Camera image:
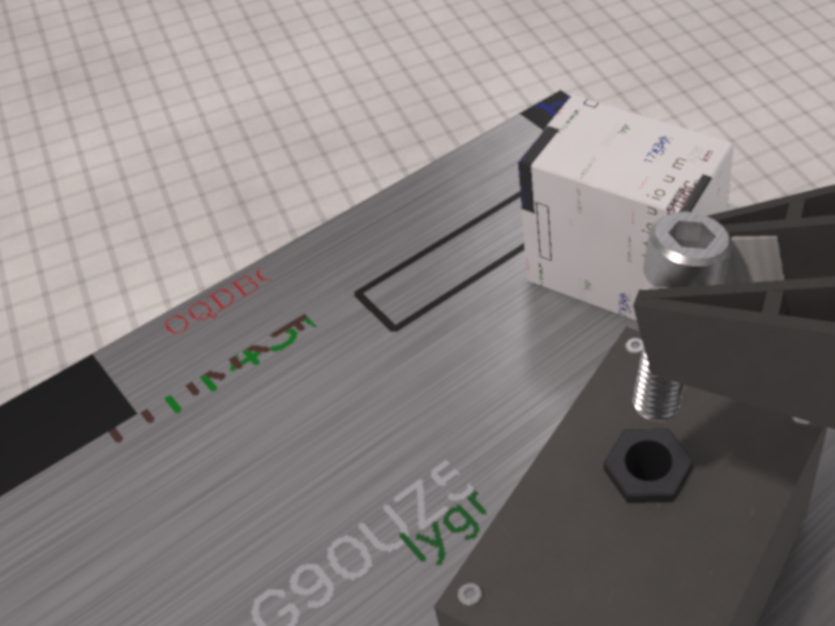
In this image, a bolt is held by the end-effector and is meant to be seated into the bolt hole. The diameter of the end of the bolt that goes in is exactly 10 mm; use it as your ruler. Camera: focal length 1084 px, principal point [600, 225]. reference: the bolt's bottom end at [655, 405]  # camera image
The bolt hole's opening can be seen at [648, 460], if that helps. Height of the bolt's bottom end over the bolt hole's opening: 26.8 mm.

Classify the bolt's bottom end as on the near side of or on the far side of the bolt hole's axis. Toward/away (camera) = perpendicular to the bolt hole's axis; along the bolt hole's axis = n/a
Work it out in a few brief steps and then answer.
Lower end at [655, 405], bolt hole at [648, 460]
Gap along the axis ≈ 26.8 mm
Pushed straight in, it lands at [652, 475]
Its miss has a component of 15.0 px to the near side
Scale that way ≈ 3.81 px/mm
Offset = 15.0 / 3.81 = 3.9 mm
=> Near side
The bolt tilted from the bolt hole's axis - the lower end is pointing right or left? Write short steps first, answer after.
Lower end at [655, 405]
30 mm back along its center line: [678, 297]
If it were straight, that would be at [660, 310]
The difference has a component of 18.0 px right
At about 5.29 px/mm, that's 18.0 / 5.29 = 3.4 mm
Its upper end leans asin(3.4 / 30) = 7° that way, so its lower end points left
=> Left
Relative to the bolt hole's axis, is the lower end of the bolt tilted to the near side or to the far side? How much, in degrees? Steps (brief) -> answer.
If it were straight, the bolt would be seen about 36° from end-on
It's seen about 44° from end-on
Its upper end leans 44 - 36 = 8° to the far side, so its lower end points to the near side
=> 8° to the near side
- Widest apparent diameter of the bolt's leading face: 46 px
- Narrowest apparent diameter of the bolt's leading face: 33 px
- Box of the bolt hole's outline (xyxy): [624, 440, 672, 481]
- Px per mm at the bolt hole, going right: 4.4
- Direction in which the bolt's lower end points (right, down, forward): [-0.11, 0.78, 0.61]
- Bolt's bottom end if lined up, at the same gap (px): [651, 389]
